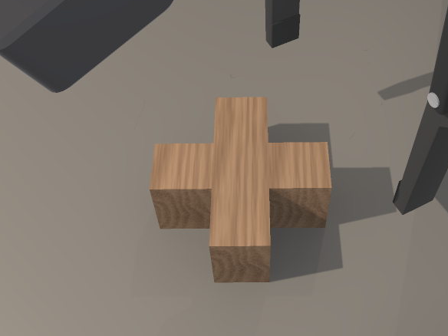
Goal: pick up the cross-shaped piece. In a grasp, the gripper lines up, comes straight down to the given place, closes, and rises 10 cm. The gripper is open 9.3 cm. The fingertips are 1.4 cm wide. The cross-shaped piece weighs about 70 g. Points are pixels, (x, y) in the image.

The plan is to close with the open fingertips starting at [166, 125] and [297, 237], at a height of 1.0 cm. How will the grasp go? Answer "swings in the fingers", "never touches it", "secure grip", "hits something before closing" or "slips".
secure grip
